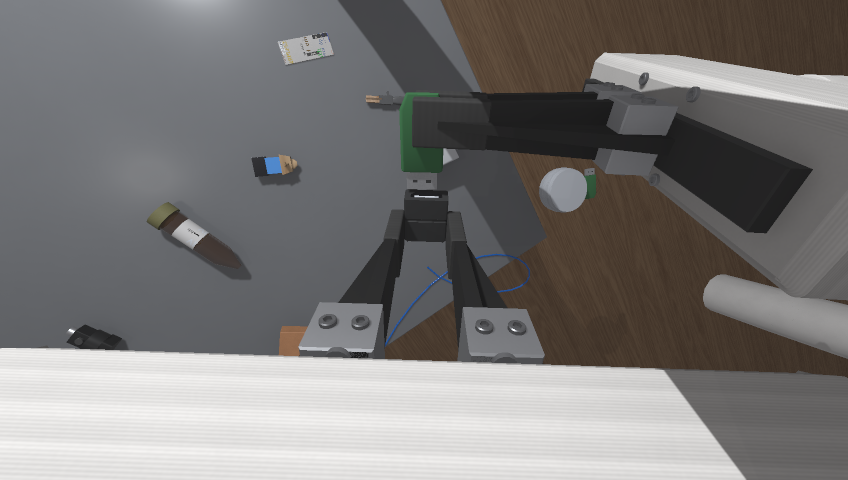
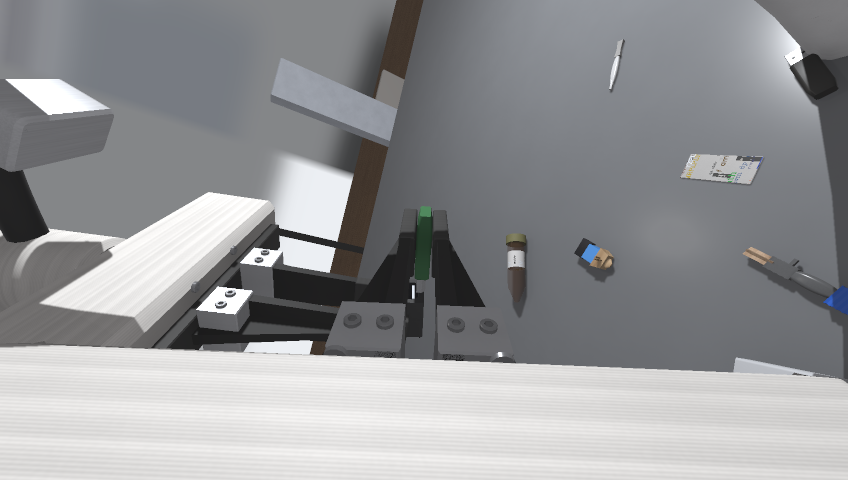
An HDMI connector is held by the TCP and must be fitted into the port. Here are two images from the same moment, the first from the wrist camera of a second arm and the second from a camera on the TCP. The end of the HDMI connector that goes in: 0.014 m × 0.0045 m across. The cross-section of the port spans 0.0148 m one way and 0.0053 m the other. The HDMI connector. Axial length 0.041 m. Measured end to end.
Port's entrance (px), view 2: x=413, y=290

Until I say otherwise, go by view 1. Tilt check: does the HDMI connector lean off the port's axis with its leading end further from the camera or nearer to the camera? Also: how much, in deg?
1.2° nearer
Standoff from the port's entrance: 1.8 mm
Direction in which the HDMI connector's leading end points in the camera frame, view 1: [0.00, 0.84, 0.54]

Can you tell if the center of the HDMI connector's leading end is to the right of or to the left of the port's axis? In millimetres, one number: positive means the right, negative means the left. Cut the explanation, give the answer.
-2.2

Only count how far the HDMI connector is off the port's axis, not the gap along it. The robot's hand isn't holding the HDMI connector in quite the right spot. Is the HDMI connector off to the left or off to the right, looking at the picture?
It's off to the left.
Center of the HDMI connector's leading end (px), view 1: x=422, y=187
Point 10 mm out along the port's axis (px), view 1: x=427, y=175
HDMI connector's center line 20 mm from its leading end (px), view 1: x=422, y=146

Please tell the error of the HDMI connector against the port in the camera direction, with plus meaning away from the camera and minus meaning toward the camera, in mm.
+3.9 mm

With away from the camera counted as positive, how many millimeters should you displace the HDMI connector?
-3.9 mm
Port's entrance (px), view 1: x=426, y=195
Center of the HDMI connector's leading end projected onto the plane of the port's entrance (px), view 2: x=420, y=288
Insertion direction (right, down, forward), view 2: [-0.04, 0.89, 0.46]
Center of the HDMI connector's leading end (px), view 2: x=420, y=285
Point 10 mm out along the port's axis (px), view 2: x=413, y=274
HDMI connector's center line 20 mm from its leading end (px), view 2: x=423, y=251
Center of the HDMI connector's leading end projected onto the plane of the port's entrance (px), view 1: x=422, y=191

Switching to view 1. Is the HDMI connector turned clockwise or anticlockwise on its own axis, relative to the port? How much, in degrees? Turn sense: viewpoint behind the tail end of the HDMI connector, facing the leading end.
1.8° clockwise

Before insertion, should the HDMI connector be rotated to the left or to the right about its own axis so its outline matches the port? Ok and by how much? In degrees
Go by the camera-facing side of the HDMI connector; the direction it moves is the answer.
1.8° right

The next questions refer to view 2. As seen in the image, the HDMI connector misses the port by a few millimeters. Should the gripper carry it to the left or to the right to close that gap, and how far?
To the left, 3.9 mm

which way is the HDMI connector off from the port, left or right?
right
